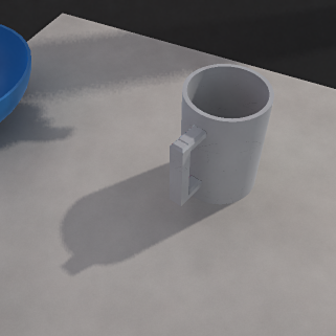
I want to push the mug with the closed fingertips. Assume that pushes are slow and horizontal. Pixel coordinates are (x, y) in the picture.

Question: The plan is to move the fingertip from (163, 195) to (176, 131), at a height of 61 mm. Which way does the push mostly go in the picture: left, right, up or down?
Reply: up

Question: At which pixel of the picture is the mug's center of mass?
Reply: (217, 145)

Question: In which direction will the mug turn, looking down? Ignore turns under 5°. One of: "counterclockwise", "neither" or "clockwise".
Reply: clockwise
